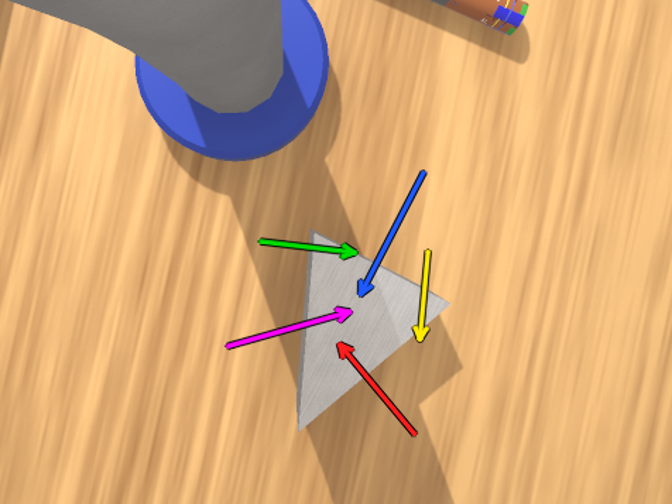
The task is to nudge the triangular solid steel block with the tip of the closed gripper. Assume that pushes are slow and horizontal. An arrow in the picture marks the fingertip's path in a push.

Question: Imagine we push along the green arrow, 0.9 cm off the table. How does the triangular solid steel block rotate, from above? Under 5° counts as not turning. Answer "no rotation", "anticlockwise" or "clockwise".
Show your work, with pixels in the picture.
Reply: The push goes from [261, 241] to [354, 252].
In the picture, it goes mostly right.
The center of mass is at [349, 313].
The push's line passes above the center of mass.
Pushing right, above the center of mass, turns it clockwise.
Answer: clockwise
